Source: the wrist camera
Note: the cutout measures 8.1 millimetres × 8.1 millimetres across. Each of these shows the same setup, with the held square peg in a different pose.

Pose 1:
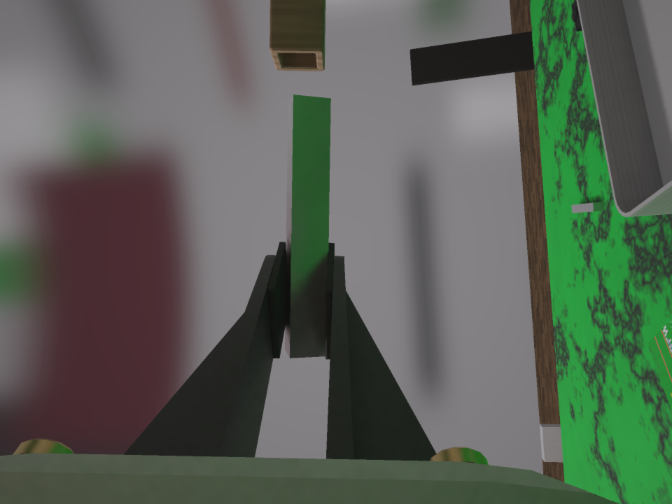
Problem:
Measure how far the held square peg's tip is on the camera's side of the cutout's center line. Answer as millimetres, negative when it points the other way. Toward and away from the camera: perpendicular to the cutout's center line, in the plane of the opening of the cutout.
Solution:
8

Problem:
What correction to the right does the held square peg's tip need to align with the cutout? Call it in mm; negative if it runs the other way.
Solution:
-2

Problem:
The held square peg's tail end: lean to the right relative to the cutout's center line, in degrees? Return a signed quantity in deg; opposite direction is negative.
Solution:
0

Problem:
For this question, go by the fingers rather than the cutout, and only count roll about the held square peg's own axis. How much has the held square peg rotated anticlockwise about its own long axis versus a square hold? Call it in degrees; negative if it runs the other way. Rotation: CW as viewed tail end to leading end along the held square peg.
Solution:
-15

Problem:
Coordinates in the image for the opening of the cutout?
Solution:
(298, 61)

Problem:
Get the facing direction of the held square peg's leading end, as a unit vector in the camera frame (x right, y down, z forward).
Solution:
[0.02, -1.00, -0.02]

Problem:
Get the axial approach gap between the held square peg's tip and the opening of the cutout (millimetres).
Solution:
12 mm

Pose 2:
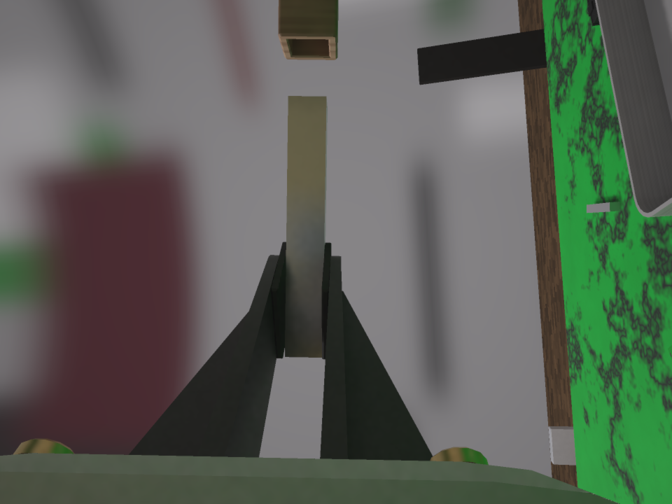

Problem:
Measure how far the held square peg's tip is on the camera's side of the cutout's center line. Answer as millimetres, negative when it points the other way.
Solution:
0

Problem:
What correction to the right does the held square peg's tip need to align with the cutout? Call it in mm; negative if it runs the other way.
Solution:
0

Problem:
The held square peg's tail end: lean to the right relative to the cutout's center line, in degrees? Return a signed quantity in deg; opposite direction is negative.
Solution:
0

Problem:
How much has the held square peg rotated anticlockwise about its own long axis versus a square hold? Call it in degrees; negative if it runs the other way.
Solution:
0

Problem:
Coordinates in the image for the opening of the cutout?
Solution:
(309, 48)

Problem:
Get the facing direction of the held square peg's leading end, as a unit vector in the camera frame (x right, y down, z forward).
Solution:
[0.02, -1.00, -0.02]

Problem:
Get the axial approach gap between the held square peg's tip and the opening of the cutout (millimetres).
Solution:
11 mm

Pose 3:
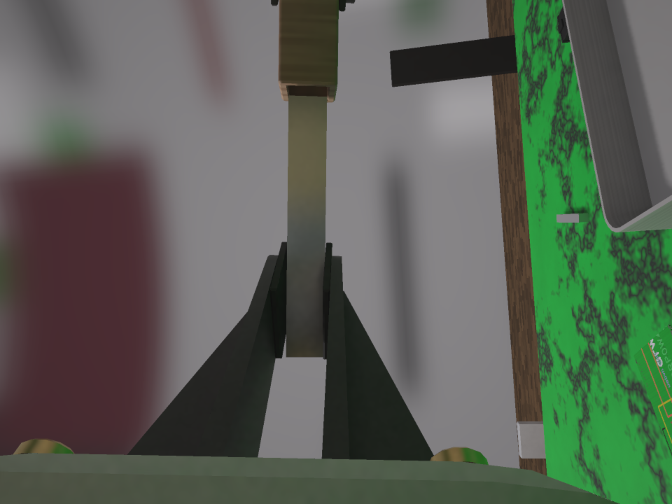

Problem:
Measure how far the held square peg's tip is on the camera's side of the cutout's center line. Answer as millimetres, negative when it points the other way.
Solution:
0

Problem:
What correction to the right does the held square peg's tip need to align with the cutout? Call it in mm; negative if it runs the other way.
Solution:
0

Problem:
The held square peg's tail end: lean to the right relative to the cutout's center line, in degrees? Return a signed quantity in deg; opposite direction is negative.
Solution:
0

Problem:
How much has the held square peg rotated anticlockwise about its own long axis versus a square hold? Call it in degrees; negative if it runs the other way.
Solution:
-4

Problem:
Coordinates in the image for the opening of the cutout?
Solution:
(308, 93)

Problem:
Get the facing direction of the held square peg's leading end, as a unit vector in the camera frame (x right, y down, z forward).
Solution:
[0.01, -1.00, -0.03]

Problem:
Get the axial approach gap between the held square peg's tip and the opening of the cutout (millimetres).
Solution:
2 mm

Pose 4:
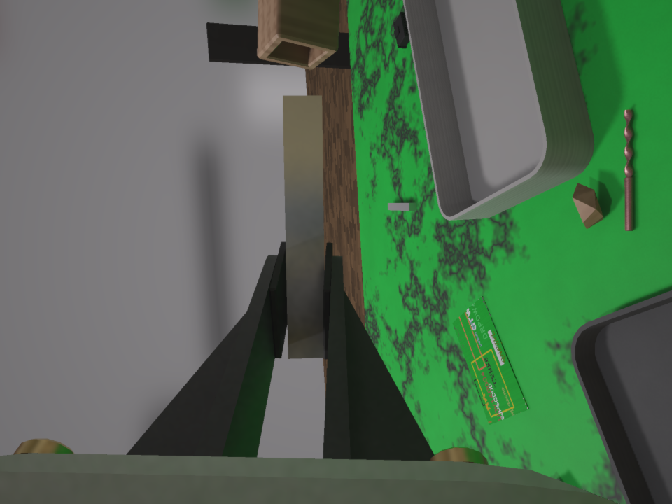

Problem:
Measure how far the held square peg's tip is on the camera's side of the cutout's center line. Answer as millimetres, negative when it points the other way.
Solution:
-9

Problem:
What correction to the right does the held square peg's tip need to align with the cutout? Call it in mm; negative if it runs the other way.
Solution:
-1

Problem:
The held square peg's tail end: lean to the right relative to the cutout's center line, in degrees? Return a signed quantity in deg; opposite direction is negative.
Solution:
3

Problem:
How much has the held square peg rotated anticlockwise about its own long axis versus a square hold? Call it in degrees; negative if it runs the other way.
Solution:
-4

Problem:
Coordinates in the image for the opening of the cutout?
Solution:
(296, 55)

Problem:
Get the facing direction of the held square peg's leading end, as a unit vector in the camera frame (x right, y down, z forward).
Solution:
[-0.01, -1.00, -0.08]

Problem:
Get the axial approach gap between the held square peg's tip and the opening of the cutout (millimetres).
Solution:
6 mm

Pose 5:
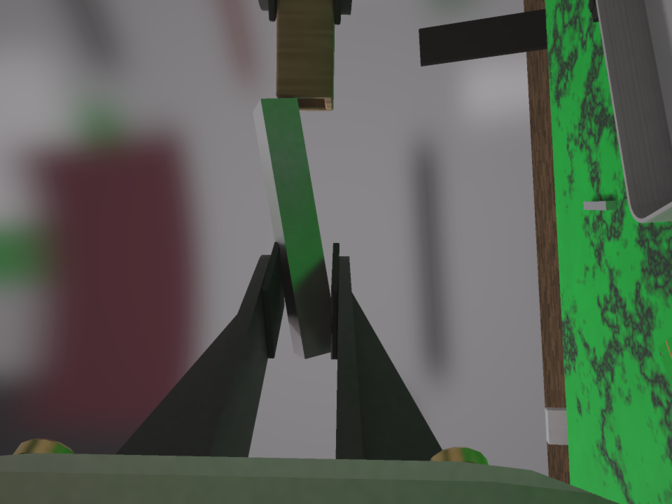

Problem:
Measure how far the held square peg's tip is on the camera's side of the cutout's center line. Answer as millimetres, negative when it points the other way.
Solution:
3

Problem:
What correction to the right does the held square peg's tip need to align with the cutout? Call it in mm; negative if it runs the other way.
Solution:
7

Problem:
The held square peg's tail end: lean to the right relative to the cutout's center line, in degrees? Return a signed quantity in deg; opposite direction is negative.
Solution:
10

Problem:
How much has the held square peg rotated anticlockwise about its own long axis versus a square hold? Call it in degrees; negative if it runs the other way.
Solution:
-23

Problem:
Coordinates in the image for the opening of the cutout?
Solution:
(306, 104)

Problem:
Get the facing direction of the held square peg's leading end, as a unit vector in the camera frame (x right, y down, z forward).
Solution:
[-0.17, -0.99, -0.01]

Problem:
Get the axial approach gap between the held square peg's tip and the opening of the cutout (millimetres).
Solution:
1 mm

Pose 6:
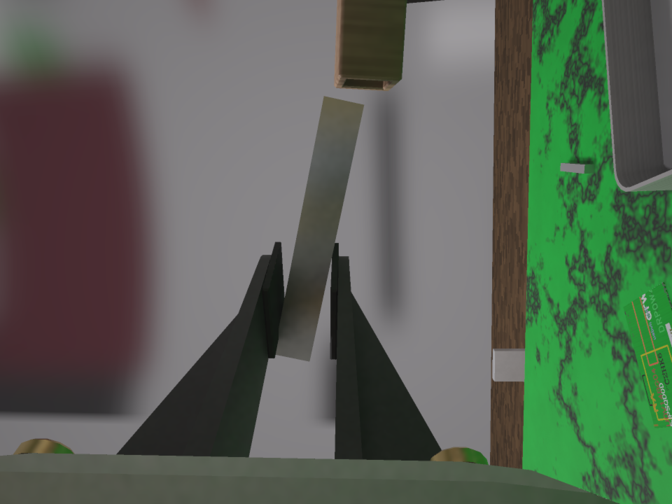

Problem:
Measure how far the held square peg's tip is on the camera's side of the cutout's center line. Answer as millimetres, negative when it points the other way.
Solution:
0

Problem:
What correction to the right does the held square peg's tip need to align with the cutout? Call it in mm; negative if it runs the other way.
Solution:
4

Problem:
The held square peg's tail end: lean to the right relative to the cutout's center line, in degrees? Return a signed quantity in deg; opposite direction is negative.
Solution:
-10

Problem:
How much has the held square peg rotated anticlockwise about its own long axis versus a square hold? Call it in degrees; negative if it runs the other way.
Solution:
0

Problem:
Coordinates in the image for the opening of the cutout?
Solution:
(366, 84)

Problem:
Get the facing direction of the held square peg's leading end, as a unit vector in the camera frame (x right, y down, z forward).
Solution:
[0.21, -0.96, -0.19]

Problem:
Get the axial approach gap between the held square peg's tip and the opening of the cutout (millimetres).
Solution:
4 mm

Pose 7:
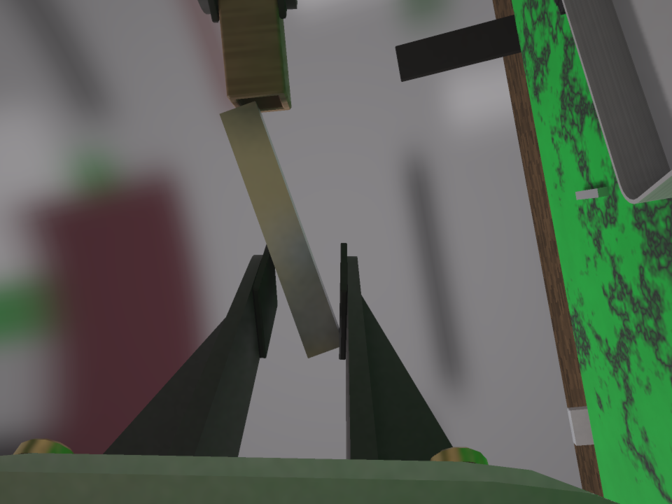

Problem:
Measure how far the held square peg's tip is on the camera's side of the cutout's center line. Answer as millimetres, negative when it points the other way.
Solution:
-2

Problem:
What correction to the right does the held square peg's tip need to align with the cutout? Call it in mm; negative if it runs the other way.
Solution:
4

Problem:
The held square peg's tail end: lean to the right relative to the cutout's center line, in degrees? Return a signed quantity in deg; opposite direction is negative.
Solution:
14

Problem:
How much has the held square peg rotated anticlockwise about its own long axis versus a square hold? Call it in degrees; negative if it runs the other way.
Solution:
-1

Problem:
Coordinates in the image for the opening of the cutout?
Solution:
(261, 104)

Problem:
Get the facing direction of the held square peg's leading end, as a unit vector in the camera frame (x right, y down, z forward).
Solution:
[-0.34, -0.94, 0.00]

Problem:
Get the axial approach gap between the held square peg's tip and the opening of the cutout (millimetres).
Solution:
1 mm

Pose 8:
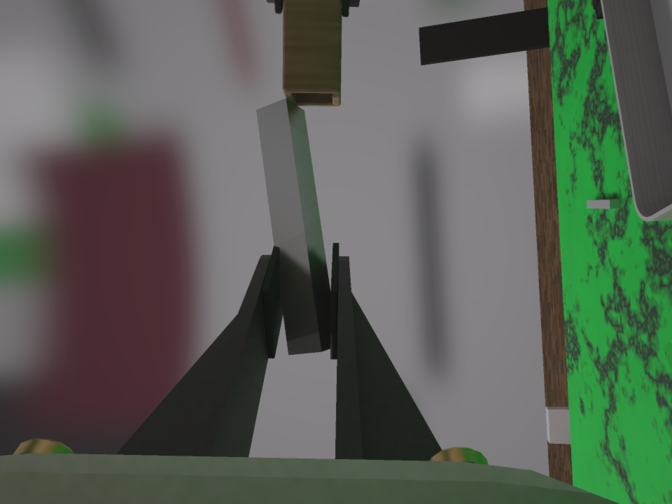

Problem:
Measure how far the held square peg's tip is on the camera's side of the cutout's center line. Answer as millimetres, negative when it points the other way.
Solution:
-5

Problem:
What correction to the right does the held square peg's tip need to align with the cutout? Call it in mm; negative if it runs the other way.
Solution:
7

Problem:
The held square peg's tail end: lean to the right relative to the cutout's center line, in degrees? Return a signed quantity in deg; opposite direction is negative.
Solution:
8

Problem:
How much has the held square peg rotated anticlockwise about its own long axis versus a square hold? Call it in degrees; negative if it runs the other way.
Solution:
26

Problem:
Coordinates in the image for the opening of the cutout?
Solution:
(313, 99)

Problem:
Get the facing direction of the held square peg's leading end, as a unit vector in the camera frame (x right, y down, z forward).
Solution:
[-0.15, -0.98, 0.12]

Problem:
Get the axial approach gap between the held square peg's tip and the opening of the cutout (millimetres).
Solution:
1 mm
